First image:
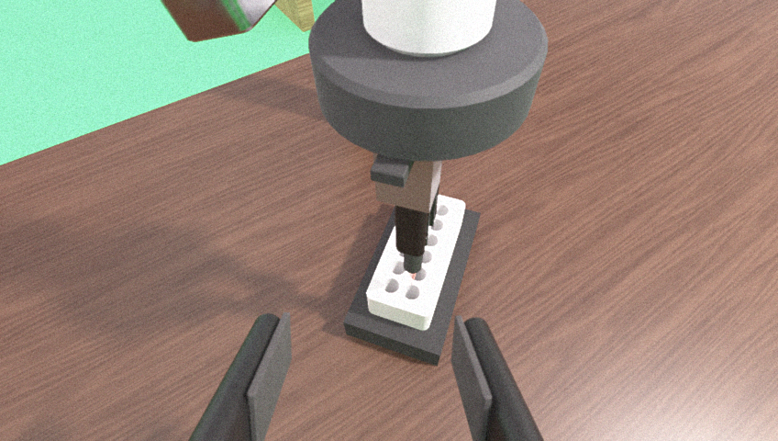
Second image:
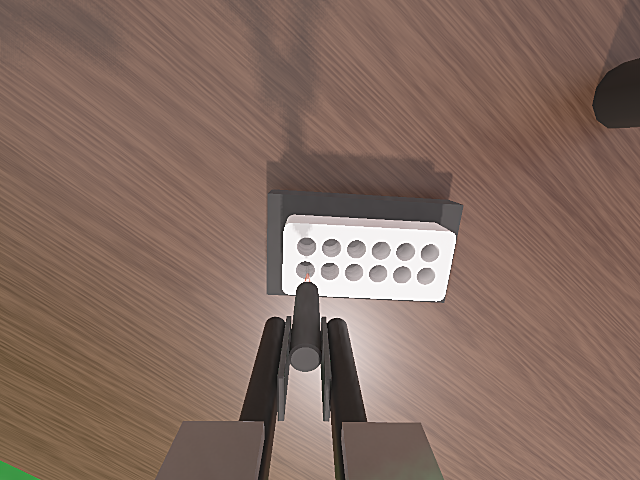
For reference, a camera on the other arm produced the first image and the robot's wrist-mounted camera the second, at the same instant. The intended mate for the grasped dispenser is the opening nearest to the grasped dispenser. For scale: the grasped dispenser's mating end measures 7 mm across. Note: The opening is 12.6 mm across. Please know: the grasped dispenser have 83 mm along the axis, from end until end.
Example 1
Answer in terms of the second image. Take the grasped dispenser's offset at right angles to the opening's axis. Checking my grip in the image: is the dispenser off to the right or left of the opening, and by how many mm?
Right, 1.6 mm
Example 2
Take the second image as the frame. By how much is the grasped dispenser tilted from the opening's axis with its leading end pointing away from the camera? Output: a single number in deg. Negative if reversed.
0
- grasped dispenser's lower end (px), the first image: (411, 283)
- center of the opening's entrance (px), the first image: (411, 292)
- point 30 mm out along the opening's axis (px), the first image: (413, 271)
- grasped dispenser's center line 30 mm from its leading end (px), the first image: (412, 262)
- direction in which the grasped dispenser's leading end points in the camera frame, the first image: [0.02, 0.60, 0.80]
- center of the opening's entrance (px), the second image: (305, 270)
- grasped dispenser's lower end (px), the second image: (307, 274)
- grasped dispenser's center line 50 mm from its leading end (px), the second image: (306, 314)
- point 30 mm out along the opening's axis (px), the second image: (304, 289)
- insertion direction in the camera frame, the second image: [-0.02, -0.29, 0.96]
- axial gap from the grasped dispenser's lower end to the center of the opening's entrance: 9.4 mm
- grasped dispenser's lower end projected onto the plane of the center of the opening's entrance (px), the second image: (307, 268)
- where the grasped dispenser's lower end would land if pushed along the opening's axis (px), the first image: (411, 289)
